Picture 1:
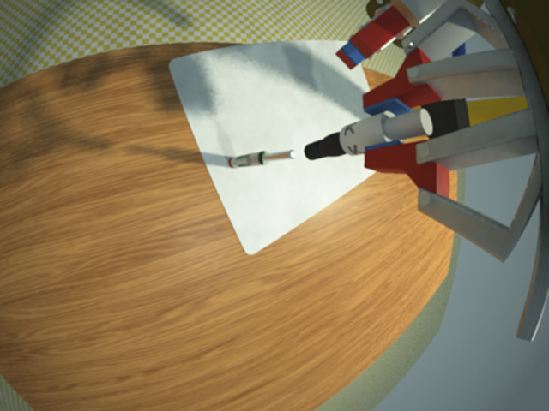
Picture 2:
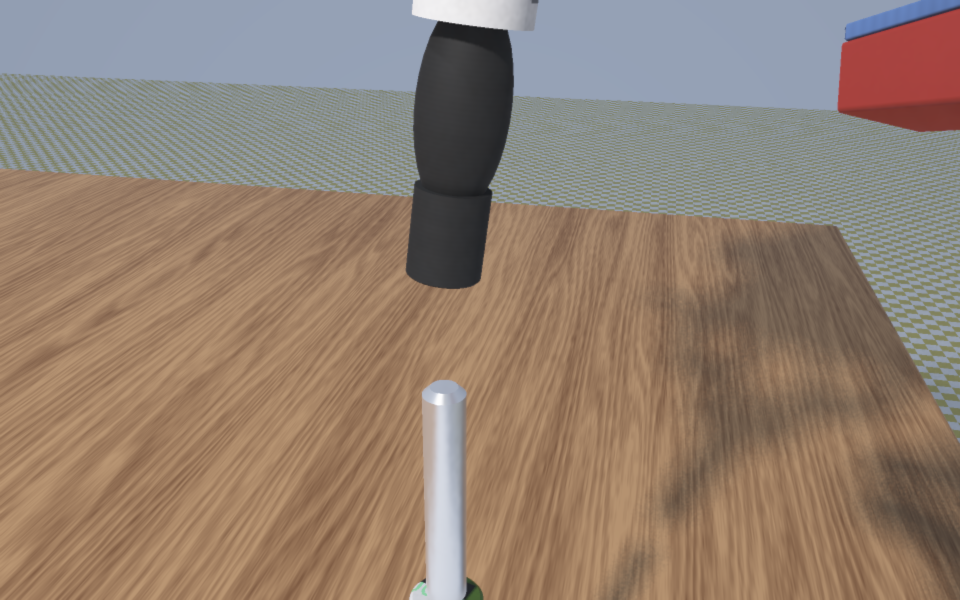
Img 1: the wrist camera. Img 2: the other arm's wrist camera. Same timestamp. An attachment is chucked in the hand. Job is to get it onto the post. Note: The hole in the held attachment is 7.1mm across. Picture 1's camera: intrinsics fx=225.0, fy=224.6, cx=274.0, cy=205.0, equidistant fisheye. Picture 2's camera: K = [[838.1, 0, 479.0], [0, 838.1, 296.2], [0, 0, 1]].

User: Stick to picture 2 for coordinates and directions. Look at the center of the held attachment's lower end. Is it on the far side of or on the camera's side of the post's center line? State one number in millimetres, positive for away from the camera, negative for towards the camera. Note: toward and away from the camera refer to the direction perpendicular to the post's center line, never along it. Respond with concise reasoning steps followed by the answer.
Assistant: Picture 2: leading end at [443, 275], post at [444, 386]
Picture 1: leading end at [310, 152], post at [293, 154]
Let g be the gap along the axis, d the offset away from picture 2's camera, and s the offset to the right in picture 2
s ≈ 0.0 mm
In picture 2 it looks 15.9 mm out along the axis: 0.87 g + 0.49 d = 15.9
In picture 1 it looks 10.8 mm out along the axis: 0.59 g - 0.78 d - 0.22 s = 10.8
Solving: g = 18.3 mm, d = 0.0 mm
=> 0.0
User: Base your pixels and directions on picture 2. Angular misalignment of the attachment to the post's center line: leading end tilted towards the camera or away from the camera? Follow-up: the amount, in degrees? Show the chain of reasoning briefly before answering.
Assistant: Leading end at [443, 275]
30 mm back along its center line: [468, 61]
If it were straight, that would be at [440, 60]
The difference has a component of 1.0 px away from the camera
At about 1.07 px/mm, that's 1.0 / 1.07 = 0.9 mm
Its rear end leans asin(0.9 / 30) = 2° that way, so its leading end points towards the camera
=> 2° towards
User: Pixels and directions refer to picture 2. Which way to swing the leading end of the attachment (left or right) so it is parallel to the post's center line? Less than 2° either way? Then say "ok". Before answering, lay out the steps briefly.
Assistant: Leading end at [443, 275]
30 mm back along its center line: [468, 61]
If it were straight, that would be at [440, 60]
The difference has a component of 28.0 px right
At about 7.69 px/mm, that's 28.0 / 7.69 = 3.6 mm
Its rear end leans asin(3.6 / 30) = 7° that way, so its leading end points left
=> right
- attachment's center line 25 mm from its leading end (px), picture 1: [337, 144]
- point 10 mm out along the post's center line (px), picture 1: [302, 153]
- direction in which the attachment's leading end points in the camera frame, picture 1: [-0.44, -0.02, 0.90]
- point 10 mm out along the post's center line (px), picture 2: [443, 327]
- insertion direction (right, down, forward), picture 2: [-0.01, 0.92, 0.40]
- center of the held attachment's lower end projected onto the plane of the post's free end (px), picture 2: [444, 386]
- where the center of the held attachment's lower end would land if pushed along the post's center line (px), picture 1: [293, 154]
